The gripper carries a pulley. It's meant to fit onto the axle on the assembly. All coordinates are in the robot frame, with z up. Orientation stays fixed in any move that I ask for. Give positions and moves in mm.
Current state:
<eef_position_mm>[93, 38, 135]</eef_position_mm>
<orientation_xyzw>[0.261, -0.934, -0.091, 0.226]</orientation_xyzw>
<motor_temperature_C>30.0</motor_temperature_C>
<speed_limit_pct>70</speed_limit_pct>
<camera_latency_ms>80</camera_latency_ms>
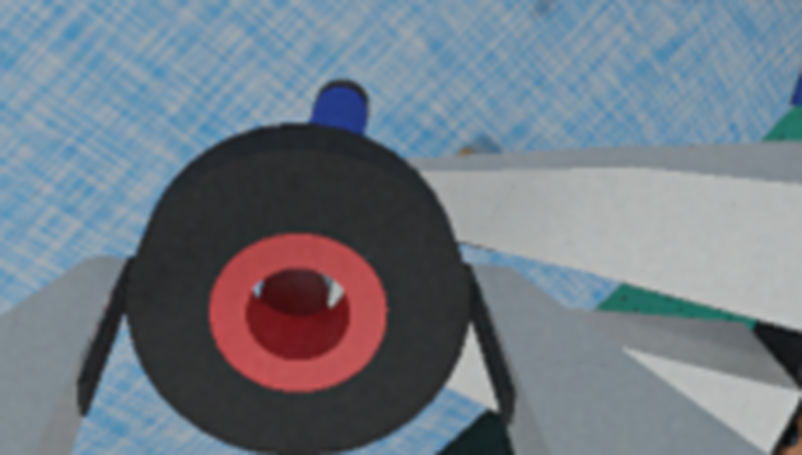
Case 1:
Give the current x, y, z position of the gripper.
[93, 38, 135]
